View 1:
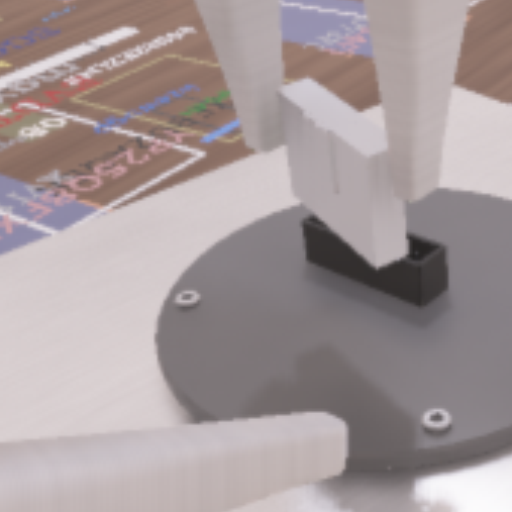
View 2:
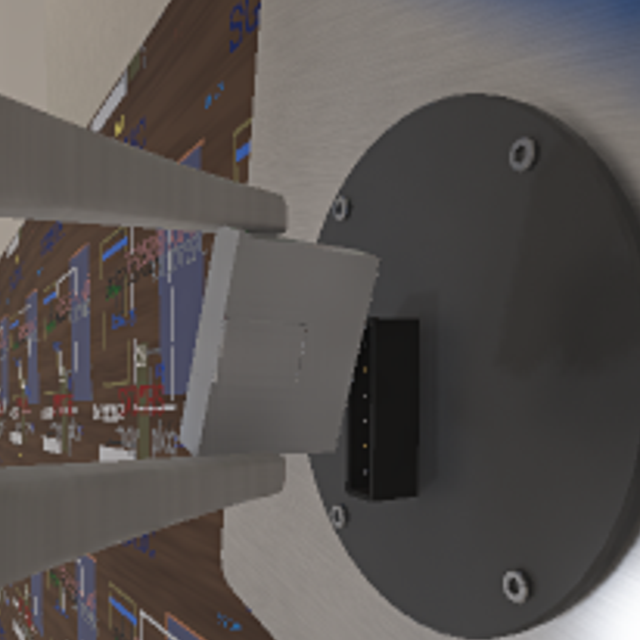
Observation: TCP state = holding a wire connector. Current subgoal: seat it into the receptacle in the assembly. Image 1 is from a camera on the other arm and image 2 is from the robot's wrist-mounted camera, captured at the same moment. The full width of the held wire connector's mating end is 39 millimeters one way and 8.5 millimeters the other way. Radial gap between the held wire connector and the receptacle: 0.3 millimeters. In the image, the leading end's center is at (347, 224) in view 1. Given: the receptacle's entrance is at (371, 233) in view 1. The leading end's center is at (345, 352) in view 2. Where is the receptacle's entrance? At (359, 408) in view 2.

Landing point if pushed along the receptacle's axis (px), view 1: (353, 286)
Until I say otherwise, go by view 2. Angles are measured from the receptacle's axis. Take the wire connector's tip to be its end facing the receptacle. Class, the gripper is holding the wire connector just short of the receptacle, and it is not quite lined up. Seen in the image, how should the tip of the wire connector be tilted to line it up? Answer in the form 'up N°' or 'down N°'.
up 3.0°
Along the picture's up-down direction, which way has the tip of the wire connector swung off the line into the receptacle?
Downward
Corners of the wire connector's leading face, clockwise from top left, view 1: (292, 195), (321, 184), (407, 255), (376, 269)
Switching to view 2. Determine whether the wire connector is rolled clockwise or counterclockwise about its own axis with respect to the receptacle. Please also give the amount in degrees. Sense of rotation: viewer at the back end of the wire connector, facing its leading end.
Clockwise, 16.9 deg
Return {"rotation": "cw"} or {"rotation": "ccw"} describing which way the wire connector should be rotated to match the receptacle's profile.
{"rotation": "ccw"}
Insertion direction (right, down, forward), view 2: [0.87, -0.01, 0.50]
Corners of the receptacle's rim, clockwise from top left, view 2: (350, 324), (371, 323), (369, 495), (348, 488)
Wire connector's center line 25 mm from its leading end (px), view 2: (231, 344)
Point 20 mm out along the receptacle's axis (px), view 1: (365, 166)
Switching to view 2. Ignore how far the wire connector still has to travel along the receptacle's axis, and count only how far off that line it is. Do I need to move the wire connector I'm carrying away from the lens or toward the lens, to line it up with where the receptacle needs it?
I need to move it away from the lens.
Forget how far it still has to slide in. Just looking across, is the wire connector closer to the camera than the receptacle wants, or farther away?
closer
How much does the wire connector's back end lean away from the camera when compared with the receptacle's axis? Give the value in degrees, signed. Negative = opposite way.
-3.5
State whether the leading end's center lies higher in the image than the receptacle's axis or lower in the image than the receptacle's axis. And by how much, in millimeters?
Higher, 12 mm
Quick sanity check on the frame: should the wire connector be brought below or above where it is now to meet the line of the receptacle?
Below
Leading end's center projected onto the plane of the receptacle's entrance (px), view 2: (418, 352)
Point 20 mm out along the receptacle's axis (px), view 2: (283, 411)
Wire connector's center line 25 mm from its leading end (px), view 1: (337, 132)
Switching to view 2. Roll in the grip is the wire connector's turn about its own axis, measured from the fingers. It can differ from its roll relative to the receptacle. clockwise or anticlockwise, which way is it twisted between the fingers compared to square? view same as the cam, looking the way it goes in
clockwise
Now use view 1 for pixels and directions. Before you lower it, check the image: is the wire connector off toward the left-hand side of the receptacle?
Yes
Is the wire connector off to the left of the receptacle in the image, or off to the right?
It's off to the left.
